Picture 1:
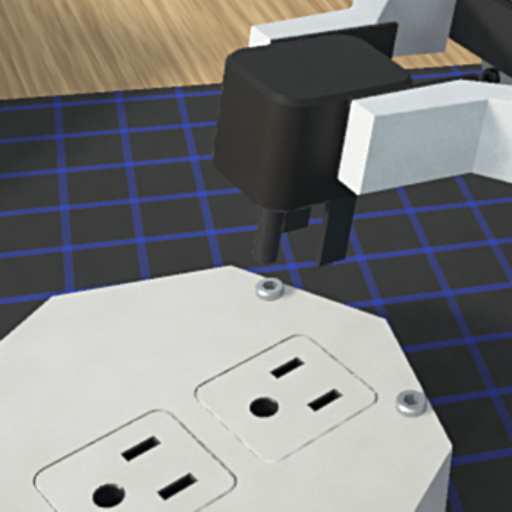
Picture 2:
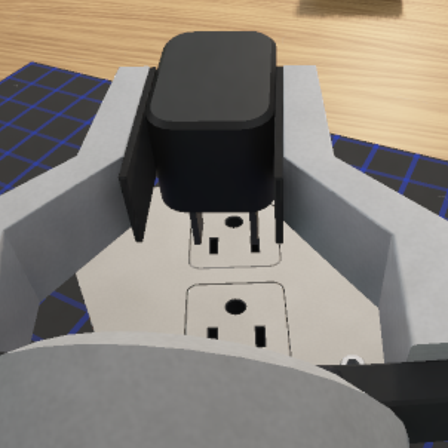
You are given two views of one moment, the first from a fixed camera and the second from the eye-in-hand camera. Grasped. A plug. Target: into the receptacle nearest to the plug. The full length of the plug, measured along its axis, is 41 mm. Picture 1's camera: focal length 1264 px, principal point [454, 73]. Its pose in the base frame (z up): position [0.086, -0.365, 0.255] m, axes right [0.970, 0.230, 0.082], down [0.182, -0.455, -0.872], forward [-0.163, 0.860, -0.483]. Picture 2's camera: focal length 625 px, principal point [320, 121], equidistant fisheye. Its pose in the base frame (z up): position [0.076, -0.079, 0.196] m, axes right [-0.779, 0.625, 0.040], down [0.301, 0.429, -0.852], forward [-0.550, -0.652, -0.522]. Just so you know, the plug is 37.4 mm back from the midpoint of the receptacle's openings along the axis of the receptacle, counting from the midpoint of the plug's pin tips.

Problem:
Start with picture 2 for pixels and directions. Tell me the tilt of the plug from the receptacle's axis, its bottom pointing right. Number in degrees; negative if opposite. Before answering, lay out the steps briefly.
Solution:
Bottom at [228, 218]
30 mm back along its center line: [218, 117]
If it were straight, that would be at [222, 105]
The difference has a component of 4.5 px left
At about 4.95 px/mm, that's 4.5 / 4.95 = 0.9 mm
Its upper end leans asin(0.9 / 30) = 2° that way, so its bottom points right
So: +2
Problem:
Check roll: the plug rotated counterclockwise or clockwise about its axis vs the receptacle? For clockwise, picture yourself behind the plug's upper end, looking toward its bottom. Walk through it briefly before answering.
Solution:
Across its bottom, its midline runs from [198, 217] to [259, 218]
Matched to the receptacle, that would run from [198, 219] to [259, 216]
So it's rolled about 4° clockwise
So: clockwise
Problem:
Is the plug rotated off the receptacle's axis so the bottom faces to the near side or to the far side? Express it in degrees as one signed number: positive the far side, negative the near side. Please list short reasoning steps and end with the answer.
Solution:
If it were straight, the plug would be seen about 50° from end-on
It's seen about 42° from end-on
Its upper end leans 50 - 42 = 8° to the near side, so its bottom points to the far side
So: +8
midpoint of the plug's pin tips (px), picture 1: [289, 251]
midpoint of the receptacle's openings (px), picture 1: [286, 394]
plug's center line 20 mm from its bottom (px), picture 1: [304, 163]
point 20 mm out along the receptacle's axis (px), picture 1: [288, 320]
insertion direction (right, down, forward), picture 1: [-0.08, 0.87, 0.48]
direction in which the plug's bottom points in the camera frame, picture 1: [-0.19, 0.89, 0.41]
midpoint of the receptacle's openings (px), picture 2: [236, 322]
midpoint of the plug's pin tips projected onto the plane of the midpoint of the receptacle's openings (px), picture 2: [236, 322]
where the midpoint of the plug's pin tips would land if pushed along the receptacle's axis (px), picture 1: [286, 394]
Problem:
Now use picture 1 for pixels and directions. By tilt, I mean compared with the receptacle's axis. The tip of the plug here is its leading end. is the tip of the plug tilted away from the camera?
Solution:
no
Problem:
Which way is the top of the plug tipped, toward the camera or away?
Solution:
away
